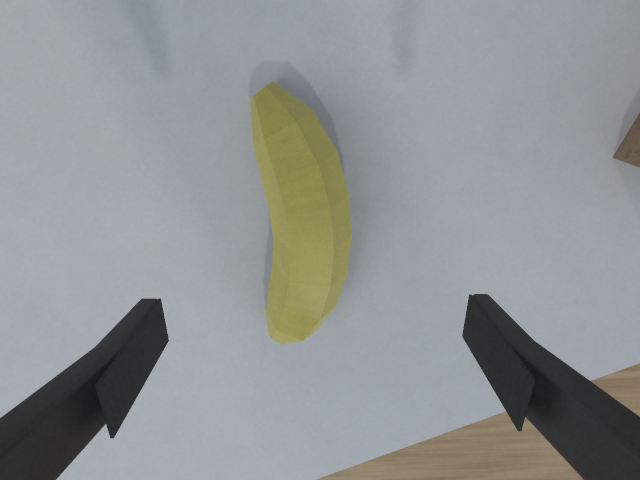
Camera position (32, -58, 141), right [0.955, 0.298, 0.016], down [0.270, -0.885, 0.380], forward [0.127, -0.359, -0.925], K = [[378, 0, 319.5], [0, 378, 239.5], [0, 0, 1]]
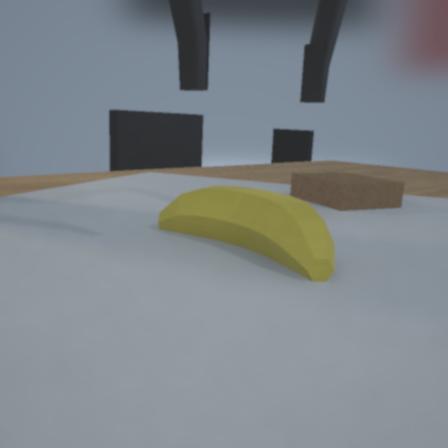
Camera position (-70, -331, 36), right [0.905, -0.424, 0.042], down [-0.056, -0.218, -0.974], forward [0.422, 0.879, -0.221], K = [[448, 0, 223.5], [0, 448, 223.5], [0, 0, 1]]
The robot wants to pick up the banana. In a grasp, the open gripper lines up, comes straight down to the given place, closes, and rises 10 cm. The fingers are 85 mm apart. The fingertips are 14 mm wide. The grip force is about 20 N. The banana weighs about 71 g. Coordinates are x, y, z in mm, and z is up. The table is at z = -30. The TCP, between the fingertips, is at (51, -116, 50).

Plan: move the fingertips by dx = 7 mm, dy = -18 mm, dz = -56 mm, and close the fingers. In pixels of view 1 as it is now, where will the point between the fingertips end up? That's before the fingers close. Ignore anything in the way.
(319, 281)

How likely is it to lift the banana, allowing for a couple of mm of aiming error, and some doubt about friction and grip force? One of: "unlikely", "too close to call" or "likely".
too close to call

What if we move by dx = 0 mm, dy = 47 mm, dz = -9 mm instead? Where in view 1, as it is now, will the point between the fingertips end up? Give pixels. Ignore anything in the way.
(368, 152)

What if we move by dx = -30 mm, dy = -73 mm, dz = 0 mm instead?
(170, 469)

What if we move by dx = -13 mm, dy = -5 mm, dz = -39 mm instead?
(278, 261)

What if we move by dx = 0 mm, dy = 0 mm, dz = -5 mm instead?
(315, 308)

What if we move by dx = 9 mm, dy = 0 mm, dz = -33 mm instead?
(339, 273)

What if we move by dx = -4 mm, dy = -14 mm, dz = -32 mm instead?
(295, 296)
